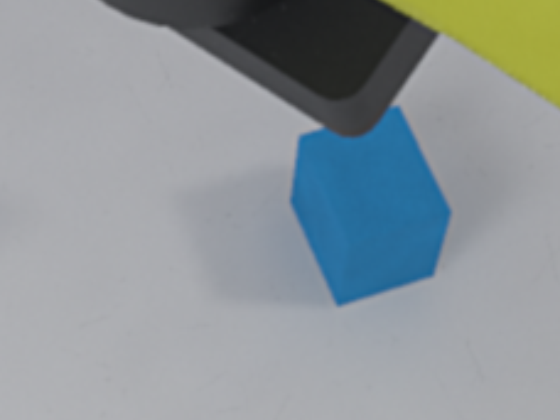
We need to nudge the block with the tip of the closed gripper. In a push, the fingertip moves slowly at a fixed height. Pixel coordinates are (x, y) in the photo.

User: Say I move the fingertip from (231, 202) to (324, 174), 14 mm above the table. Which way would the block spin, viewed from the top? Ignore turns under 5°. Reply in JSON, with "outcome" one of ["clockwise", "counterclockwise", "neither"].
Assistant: {"outcome": "clockwise"}
